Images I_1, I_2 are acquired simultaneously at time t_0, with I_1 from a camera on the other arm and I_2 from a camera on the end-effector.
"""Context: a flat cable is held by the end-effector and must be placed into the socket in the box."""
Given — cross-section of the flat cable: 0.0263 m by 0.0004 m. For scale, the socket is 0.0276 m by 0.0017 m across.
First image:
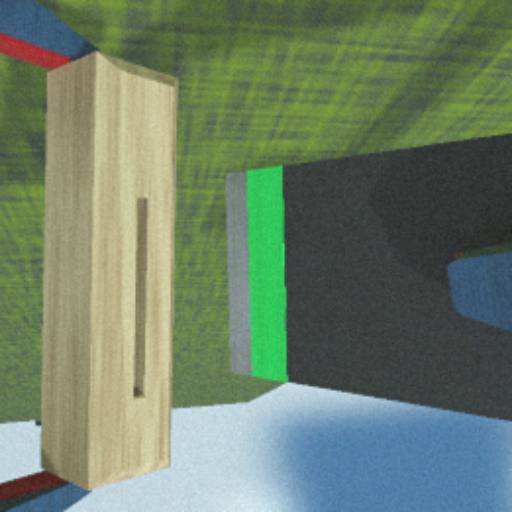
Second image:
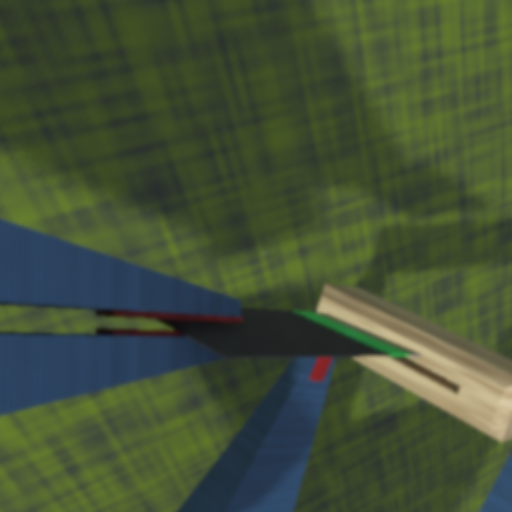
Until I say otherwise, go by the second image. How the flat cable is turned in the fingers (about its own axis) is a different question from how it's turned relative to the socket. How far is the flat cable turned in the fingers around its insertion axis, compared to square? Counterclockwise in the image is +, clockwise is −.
-16.9°
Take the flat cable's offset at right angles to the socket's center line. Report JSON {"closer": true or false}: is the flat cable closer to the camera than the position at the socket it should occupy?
{"closer": false}
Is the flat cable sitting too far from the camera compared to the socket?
Yes
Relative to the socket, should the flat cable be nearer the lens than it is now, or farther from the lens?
Nearer
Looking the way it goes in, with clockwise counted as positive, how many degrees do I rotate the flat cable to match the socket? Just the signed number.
+3.5
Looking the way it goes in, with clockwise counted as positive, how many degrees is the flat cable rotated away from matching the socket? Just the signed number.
-3.5
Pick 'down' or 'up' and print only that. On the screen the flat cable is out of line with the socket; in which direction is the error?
up
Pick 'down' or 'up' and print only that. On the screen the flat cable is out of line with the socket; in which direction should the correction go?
down
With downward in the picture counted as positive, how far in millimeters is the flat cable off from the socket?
-6.3 mm
